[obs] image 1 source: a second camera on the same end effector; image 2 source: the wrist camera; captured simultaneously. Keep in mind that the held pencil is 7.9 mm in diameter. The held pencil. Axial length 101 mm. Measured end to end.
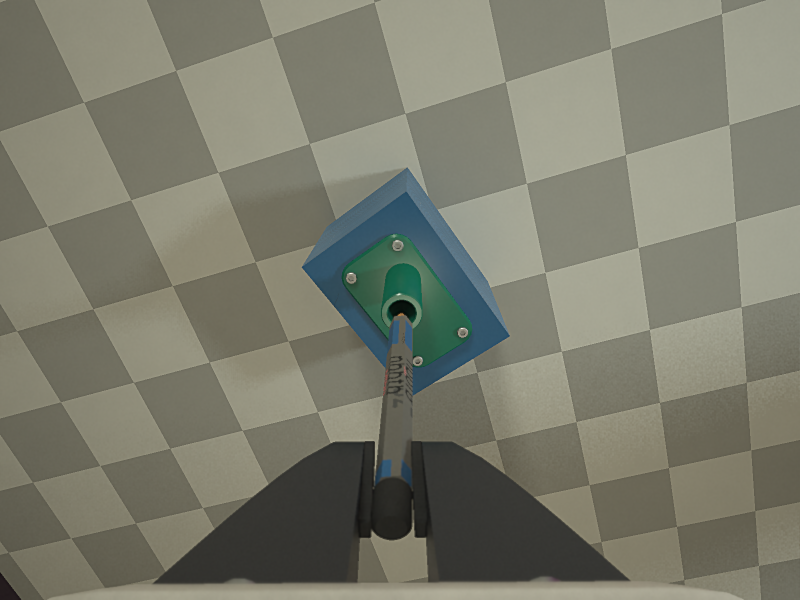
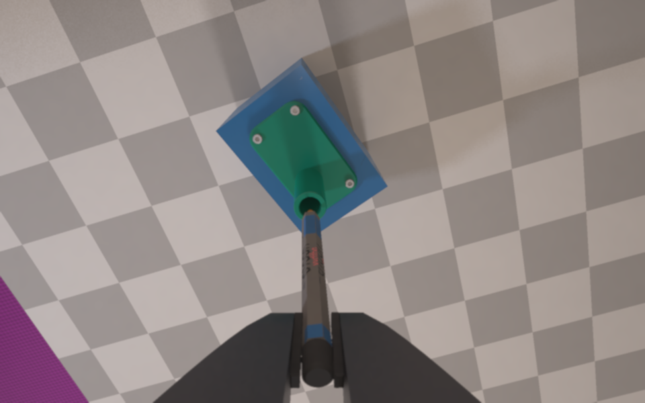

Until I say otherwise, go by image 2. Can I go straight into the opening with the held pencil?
Yes. It's lined up and straight, so push it straight in.
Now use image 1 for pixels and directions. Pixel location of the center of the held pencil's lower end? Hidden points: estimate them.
(401, 313)
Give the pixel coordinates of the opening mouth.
(401, 313)
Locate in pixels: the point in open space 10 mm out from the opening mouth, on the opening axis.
(401, 324)
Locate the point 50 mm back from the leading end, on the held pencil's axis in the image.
(398, 384)
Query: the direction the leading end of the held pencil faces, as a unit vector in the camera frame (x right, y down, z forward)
[0.02, -0.37, 0.93]
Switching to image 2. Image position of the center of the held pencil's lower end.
(310, 210)
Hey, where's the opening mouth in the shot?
(310, 207)
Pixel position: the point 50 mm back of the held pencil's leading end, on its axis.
(313, 265)
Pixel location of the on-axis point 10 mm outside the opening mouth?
(310, 216)
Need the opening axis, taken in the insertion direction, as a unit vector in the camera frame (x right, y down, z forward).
[-0.04, -0.37, 0.93]
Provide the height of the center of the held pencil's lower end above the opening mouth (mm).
2 mm
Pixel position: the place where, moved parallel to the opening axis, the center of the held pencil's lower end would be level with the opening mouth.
(310, 208)
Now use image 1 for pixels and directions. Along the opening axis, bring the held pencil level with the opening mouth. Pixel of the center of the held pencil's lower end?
(401, 311)
